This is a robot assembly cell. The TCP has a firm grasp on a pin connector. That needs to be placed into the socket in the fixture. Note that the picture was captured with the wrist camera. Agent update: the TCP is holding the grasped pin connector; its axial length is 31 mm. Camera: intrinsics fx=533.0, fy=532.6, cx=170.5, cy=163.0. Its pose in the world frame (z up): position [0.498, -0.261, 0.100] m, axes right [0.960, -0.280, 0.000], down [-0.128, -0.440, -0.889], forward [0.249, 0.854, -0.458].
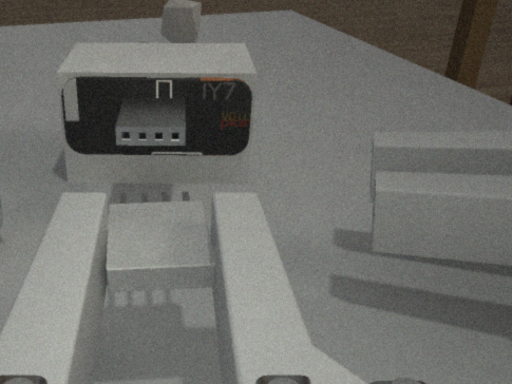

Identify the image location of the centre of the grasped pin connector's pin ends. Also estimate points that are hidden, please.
(154, 195)
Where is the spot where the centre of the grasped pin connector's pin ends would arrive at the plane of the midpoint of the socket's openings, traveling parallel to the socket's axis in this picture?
(160, 134)
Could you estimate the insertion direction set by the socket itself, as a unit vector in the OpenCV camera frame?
[0.02, -0.46, 0.89]
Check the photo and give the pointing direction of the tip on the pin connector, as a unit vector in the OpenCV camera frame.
[-0.07, -0.47, 0.88]
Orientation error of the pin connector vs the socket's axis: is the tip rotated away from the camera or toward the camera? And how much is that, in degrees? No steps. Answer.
0°
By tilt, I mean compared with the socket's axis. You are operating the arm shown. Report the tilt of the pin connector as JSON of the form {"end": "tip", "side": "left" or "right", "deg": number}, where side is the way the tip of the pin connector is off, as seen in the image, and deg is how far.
{"end": "tip", "side": "left", "deg": 5}
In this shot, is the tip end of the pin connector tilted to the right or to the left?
It's tilted to the left.
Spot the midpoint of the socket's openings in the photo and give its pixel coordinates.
(150, 136)
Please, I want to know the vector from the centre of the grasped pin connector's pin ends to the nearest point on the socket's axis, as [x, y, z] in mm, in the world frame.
[-2.9, 0.9, -0.7]
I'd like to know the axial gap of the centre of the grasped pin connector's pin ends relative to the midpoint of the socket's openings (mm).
36.7 mm
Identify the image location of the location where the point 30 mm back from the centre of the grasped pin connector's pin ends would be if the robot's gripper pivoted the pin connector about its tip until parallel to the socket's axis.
(147, 272)
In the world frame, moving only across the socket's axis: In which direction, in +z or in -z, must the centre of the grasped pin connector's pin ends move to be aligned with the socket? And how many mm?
-z, 0.7 mm
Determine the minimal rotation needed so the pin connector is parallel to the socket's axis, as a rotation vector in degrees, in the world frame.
[-1, 0, -5]
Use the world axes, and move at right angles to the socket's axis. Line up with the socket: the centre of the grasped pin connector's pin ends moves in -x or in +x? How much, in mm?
-x, 2.9 mm
